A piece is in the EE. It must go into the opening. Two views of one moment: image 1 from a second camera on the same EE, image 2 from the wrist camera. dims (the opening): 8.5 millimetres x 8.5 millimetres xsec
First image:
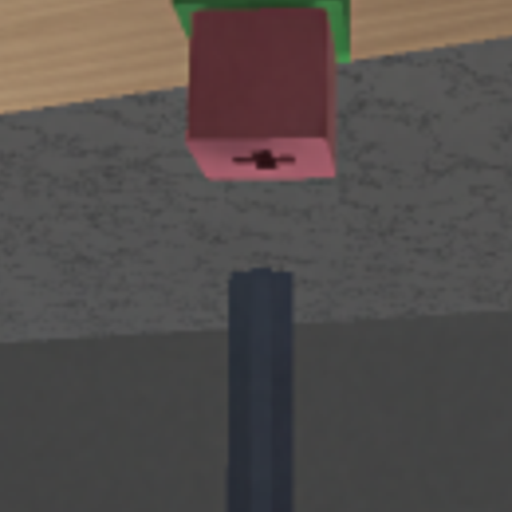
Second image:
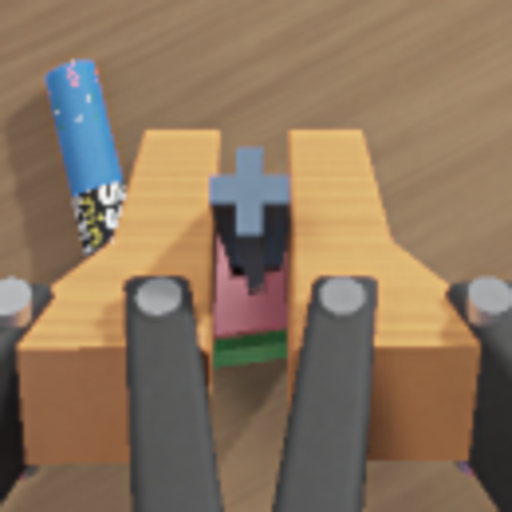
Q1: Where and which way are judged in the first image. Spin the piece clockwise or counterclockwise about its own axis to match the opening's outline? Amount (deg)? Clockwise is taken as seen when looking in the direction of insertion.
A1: Counterclockwise, 7.3°

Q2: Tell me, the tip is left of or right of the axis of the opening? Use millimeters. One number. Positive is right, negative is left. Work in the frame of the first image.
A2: 0.0

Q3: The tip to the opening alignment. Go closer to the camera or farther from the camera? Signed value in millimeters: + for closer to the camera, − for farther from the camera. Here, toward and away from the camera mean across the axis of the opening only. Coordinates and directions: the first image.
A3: -0.1
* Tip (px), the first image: (261, 274)
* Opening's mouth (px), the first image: (263, 159)
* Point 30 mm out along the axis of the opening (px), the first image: (258, 383)
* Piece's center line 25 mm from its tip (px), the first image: (260, 470)
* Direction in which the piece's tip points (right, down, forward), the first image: [-0.01, -0.95, 0.31]
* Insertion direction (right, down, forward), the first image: [0.01, -0.95, 0.30]
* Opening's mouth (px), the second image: (255, 265)
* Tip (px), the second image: (256, 256)
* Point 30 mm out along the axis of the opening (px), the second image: (256, 246)
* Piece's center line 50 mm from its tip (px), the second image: (252, 216)
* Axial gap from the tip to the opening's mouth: 15.8 mm
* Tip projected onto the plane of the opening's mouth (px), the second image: (255, 266)
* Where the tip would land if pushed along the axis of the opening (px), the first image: (263, 159)
